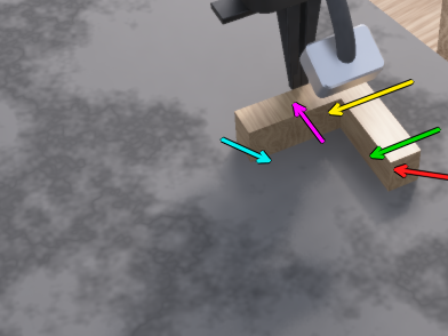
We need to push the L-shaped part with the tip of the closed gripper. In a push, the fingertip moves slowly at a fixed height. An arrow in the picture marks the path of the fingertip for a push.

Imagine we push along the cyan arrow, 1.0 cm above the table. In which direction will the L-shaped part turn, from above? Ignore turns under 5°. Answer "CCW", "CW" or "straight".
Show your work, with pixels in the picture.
The push goes from [222, 139] to [268, 160].
In the picture, it goes mostly right.
The center of mass is at [334, 124]. Projected to the push's height, it's at [334, 130].
The push's line passes below the center of mass.
Pushing right, below the center of mass, turns it counterclockwise.
Answer: CCW
